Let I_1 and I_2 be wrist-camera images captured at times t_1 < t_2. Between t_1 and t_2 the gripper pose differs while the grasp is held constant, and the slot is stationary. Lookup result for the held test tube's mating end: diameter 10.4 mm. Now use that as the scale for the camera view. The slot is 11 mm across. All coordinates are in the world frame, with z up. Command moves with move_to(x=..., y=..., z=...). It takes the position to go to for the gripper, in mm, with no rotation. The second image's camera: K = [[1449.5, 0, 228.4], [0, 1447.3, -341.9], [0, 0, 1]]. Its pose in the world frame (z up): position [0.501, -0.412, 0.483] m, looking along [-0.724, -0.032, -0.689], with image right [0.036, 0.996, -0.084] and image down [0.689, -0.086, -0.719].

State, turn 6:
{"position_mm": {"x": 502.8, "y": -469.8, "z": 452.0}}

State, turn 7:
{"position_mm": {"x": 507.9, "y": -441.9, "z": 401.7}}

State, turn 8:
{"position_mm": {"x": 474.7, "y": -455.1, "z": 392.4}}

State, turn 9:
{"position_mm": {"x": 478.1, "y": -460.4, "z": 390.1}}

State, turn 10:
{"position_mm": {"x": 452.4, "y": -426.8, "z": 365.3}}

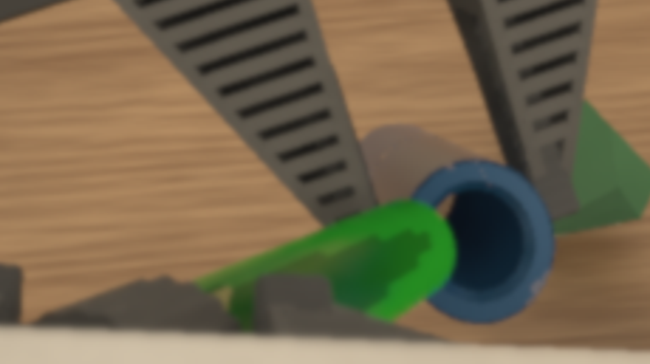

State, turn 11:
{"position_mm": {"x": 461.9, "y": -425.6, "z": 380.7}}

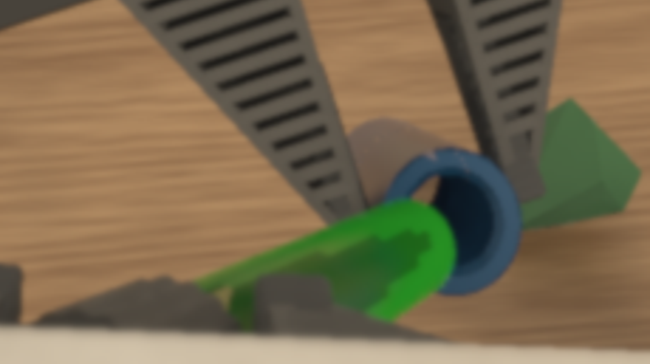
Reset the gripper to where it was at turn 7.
move_to(x=507.9, y=-441.9, z=401.7)
